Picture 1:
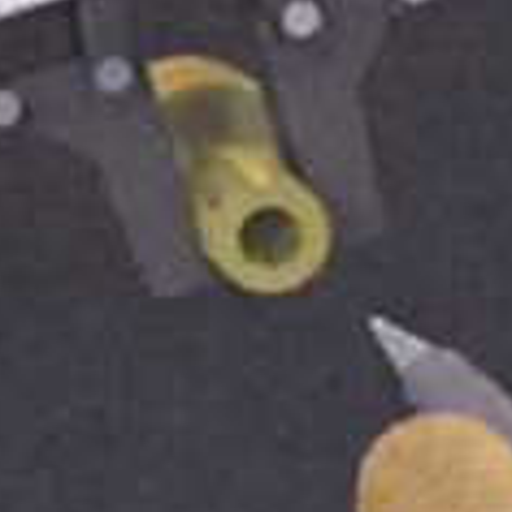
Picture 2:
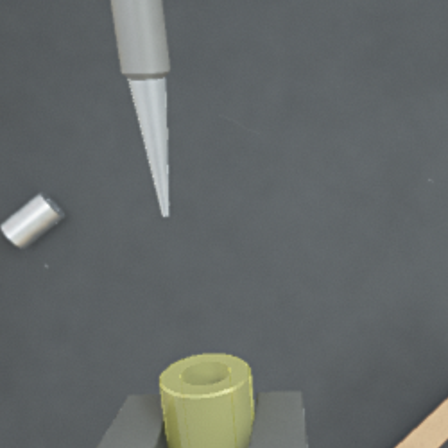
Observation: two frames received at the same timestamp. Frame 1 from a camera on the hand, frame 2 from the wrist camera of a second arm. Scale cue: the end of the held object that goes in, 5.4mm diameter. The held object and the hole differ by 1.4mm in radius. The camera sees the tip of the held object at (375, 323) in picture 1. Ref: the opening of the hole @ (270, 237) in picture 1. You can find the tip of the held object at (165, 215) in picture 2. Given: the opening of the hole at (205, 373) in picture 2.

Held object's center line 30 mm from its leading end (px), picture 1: (463, 405)
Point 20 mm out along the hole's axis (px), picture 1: (308, 278)
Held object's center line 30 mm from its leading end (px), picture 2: (138, 14)
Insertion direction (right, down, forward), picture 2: [0.01, 0.92, 0.38]
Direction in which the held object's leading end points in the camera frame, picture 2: [0.02, 0.92, 0.40]
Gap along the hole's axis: 25.9 mm
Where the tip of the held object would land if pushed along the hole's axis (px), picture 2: (182, 358)
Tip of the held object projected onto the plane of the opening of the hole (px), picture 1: (319, 265)
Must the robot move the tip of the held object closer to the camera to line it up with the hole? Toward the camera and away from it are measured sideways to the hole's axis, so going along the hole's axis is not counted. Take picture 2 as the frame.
Yes
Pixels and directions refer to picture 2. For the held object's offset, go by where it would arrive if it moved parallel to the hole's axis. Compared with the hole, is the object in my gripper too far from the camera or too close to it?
It's too far from the camera.
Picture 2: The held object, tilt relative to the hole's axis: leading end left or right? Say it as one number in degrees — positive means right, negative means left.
1
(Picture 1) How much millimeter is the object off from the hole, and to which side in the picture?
6.3 mm to the right
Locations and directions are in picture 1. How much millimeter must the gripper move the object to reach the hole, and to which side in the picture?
6.3 mm to the left
